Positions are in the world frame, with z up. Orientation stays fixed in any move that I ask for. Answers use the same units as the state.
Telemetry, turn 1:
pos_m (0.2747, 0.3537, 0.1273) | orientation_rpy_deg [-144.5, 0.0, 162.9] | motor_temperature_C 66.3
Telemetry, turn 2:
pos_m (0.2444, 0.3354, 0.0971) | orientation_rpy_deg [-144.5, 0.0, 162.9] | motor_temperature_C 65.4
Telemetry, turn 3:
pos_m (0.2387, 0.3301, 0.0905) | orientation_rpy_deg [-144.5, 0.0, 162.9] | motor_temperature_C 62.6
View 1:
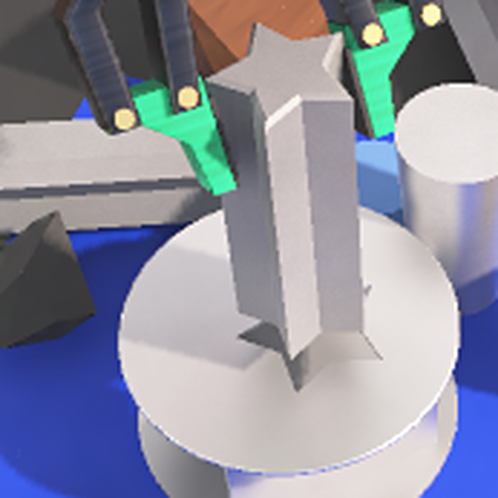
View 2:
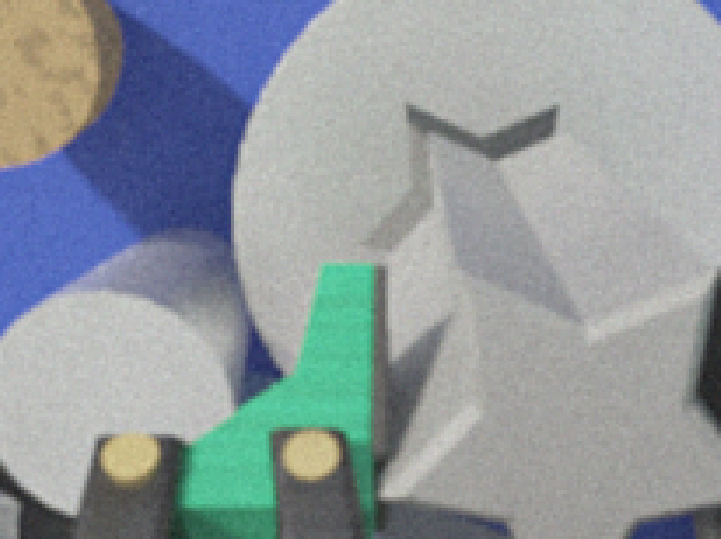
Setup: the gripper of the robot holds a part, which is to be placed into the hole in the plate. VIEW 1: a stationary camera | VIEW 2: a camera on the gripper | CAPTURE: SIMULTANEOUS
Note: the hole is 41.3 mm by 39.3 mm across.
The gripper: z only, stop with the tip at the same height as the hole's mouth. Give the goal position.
(0.2387, 0.3301, 0.0806)
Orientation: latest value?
[-144.5, 0.0, 162.9]
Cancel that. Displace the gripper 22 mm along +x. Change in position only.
(0.0220, 0.0000, 0.0000)
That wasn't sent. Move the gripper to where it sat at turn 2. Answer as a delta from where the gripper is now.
(0.0057, 0.0053, 0.0066)
